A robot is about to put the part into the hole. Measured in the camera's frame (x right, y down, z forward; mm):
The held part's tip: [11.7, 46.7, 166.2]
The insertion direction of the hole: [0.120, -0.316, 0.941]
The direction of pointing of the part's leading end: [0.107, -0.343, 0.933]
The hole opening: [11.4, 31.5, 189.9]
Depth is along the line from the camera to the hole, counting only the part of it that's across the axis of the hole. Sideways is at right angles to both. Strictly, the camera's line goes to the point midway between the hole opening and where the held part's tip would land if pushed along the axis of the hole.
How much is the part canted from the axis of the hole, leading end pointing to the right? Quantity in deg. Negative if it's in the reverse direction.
-1
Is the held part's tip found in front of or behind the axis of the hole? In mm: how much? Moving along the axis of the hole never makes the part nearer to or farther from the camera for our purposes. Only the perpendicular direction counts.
7 mm behind
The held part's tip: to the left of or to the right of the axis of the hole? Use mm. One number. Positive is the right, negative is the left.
4
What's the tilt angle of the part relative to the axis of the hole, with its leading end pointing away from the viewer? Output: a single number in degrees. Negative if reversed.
-2
